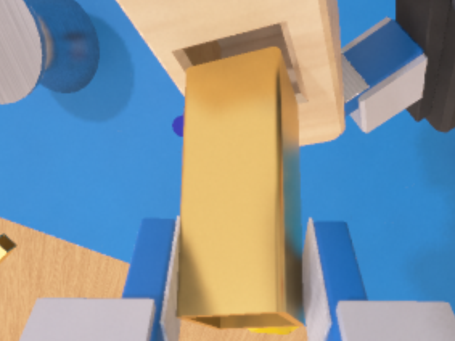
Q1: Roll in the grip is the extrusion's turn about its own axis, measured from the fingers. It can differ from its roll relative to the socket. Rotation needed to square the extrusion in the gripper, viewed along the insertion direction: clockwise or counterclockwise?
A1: Clockwise
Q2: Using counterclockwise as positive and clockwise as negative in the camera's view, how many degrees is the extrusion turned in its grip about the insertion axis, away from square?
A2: +20°
